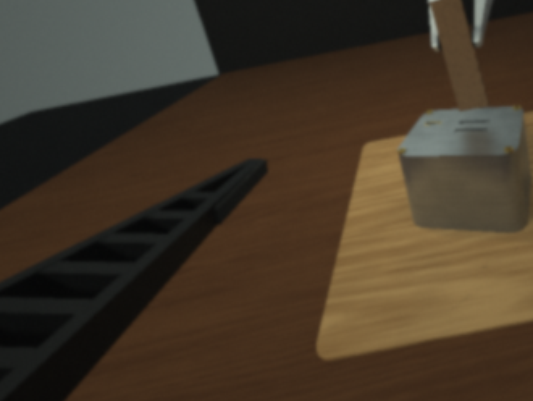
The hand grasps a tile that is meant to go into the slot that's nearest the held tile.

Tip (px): (474, 108)
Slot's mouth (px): (474, 121)
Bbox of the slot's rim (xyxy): [458, 119, 490, 123]
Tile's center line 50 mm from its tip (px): (457, 46)
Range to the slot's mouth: 29.6 cm
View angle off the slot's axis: 66°
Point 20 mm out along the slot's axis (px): (470, 97)
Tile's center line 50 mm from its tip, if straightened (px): (464, 46)
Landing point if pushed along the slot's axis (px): (476, 119)

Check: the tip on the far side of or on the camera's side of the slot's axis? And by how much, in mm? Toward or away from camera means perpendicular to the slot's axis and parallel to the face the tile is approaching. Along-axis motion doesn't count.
Hard to tell from this view: somewhere between 1.0 mm to the camera's side and 12.0 mm to the far side. I'd look again from closer, or from another side.

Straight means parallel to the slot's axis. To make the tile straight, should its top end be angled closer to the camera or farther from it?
It should be angled closer to the camera.

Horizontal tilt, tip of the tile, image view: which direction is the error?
Right

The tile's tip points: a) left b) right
b
